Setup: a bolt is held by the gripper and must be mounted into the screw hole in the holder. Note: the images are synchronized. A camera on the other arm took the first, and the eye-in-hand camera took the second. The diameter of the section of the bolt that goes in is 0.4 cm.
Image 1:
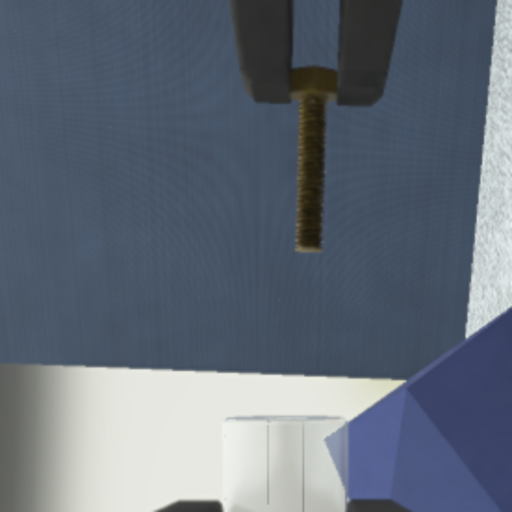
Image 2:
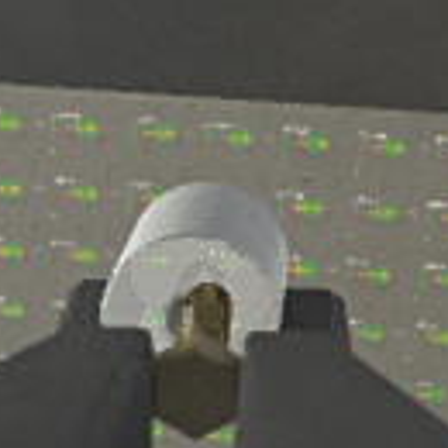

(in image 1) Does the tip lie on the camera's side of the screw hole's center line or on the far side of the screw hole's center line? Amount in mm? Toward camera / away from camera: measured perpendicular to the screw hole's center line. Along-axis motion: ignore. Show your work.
Image 1: tip at (308, 251), screw hole at (285, 417)
Image 2: tip at (208, 304), screw hole at (189, 321)
Let g be the gap along the axis, d the offset away from image 1's camera, and s the offset to the right in image 1
s ≈ 3.3 mm
In image 1 it looks 22.8 mm out along the axis: 1.0 g + 0.04 d = 22.8
In image 2 it looks -1.7 mm out along the axis: 0.28 g - 0.92 d - 0.27 s = -1.7
Solving: g = 22.5 mm, d = 7.7 mm
=> 7.7 mm to the far side

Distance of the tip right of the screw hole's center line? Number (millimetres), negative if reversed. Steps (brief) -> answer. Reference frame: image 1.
Tip at (308, 251), screw hole at (285, 417)
Gap along the axis ≈ 22.5 mm
Pushed straight in, it lands at (309, 415)
Its miss has a component of 24.4 px right
Scale that way ≈ 7.35 px/mm
Offset = 24.4 / 7.35 = 3.3 mm
=> 3.3

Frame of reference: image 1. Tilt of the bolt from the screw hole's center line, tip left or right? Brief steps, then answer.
Tip at (308, 251)
20 mm back along its center line: (313, 99)
If it were straight, that would be at (308, 99)
The difference has a component of 5.4 px right
At about 7.41 px/mm, that's 5.4 / 7.41 = 0.7 mm
Its back end leans asin(0.7 / 20) = 2° that way, so its tip points left
=> Left
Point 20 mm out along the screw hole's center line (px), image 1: (284, 263)
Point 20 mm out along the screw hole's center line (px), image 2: (170, 385)
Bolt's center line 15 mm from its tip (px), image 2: (201, 358)
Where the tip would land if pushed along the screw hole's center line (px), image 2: (226, 240)

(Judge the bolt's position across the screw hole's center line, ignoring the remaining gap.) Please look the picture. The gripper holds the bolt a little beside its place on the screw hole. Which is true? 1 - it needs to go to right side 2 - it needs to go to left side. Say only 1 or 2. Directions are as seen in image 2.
2

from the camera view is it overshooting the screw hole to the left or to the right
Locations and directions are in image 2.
to the right
